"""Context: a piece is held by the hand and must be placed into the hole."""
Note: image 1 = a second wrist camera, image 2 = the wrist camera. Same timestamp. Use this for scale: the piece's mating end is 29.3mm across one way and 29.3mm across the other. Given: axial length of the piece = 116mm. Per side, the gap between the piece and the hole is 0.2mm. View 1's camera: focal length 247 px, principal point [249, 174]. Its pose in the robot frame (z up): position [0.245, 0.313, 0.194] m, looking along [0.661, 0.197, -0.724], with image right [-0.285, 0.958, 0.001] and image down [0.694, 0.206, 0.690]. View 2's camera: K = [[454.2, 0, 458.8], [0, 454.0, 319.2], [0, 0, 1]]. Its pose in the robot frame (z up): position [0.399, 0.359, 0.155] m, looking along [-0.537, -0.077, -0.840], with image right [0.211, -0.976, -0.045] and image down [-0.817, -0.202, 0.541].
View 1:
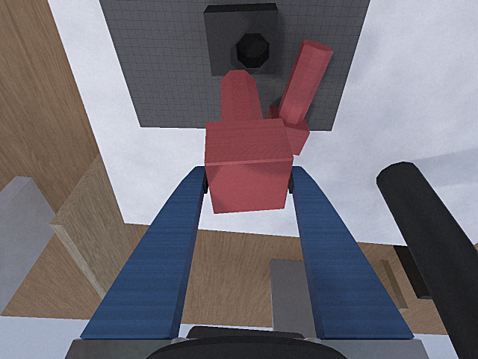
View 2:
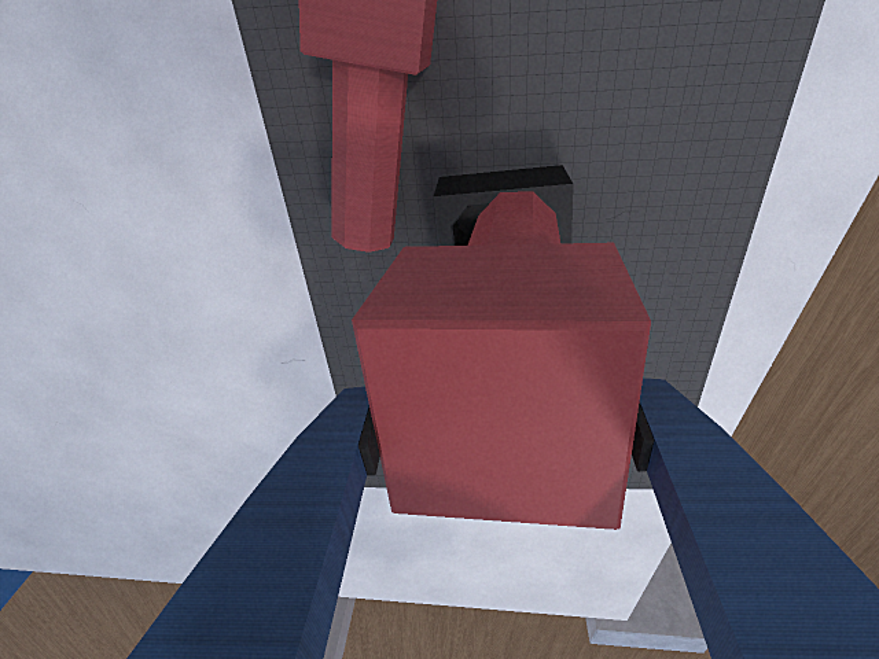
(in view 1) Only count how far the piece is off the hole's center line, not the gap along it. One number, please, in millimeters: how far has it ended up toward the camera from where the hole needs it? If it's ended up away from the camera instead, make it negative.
-17.2 mm

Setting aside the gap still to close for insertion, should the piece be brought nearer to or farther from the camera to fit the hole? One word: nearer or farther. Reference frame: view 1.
nearer

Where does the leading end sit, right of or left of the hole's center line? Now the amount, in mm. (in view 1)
left, 12.6 mm

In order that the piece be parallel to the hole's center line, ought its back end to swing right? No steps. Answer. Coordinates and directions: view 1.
no

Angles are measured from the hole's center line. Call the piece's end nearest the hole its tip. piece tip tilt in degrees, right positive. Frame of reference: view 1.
-5

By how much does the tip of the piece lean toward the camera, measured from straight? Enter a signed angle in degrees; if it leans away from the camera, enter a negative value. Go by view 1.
4°

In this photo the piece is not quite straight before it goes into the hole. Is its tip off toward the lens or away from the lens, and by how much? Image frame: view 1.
Toward the lens, 4°

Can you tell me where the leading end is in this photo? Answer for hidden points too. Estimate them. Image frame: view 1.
[237, 85]

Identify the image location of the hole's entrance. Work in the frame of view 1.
[252, 51]

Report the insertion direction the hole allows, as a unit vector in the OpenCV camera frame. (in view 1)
[0.00, -0.69, 0.72]

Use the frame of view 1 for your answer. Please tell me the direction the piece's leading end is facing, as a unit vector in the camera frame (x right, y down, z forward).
[-0.09, -0.74, 0.67]

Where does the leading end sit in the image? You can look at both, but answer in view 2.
[516, 229]

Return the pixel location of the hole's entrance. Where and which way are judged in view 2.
[484, 236]

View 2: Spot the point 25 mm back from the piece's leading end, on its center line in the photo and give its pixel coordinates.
[514, 251]

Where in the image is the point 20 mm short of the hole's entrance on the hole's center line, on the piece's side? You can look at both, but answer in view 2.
[484, 253]

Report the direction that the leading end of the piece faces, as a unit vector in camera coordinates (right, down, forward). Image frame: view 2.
[0.14, -0.48, 0.87]

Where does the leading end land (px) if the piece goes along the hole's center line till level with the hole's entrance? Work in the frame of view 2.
[512, 200]

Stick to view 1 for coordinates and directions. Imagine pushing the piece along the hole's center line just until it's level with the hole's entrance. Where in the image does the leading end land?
[239, 70]
